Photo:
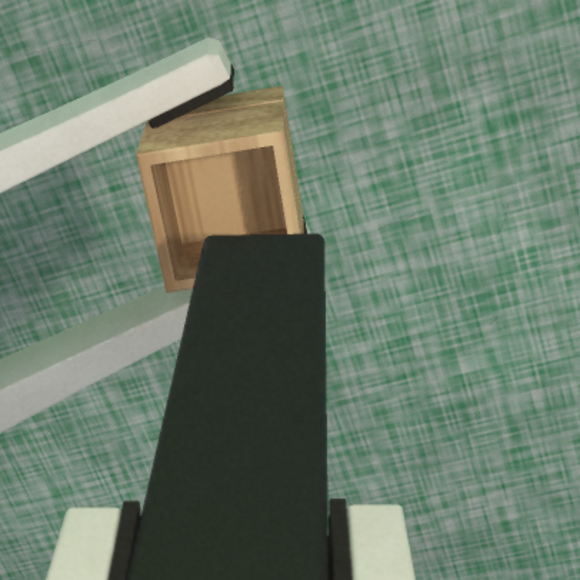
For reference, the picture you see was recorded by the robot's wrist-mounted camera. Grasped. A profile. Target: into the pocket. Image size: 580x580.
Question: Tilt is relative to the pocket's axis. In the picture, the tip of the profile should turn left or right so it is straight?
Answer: left

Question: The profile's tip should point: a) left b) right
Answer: a

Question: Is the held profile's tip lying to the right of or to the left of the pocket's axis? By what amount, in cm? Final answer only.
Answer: Right, 0.83 cm

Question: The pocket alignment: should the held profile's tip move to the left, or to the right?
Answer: Left

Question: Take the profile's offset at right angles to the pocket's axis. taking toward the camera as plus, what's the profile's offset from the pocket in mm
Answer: -5.4 mm

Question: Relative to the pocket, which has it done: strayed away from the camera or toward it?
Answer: away

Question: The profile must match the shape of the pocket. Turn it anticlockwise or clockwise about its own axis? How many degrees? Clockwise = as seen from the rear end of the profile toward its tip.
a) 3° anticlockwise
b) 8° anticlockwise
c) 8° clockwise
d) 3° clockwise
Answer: b
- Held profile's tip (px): (265, 292)
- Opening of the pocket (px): (222, 215)
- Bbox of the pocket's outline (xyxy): [150, 145, 292, 281]
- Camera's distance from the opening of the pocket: 24.0 cm
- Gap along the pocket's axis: 2.16 cm
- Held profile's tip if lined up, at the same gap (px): (217, 257)
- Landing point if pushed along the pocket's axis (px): (266, 247)
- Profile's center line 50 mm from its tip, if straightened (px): (262, 431)
